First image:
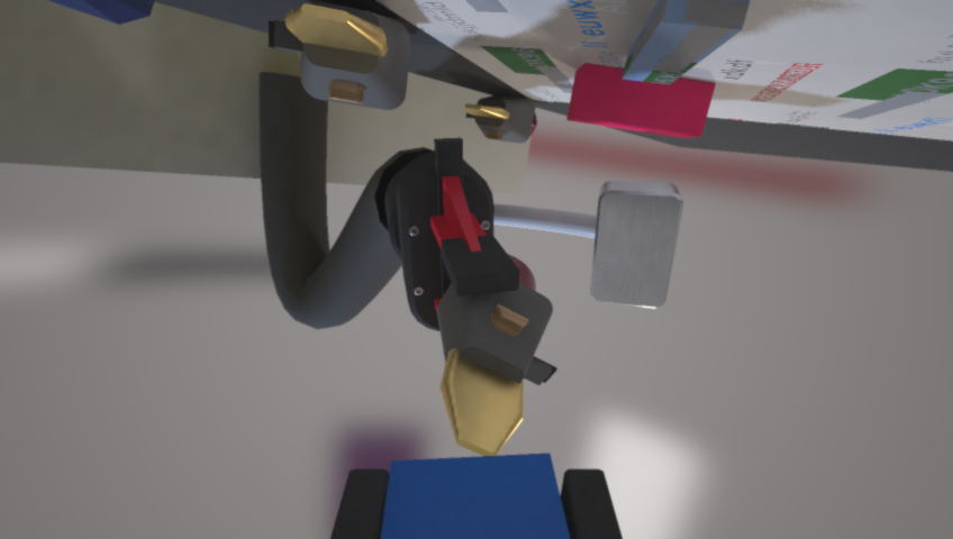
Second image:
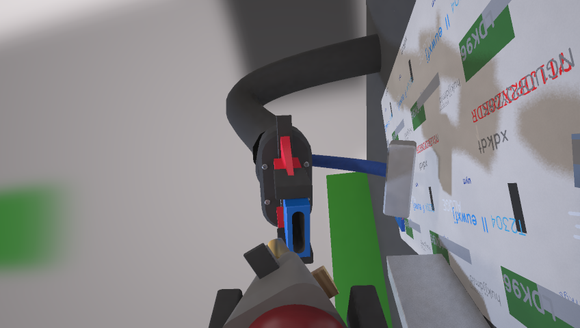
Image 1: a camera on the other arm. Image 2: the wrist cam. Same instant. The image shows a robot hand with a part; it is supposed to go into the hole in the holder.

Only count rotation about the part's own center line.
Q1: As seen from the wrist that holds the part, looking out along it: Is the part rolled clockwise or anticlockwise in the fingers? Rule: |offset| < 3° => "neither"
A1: Anticlockwise
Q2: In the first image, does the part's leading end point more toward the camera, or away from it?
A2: Toward
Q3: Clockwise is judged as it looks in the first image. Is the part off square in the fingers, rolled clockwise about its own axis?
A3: Yes
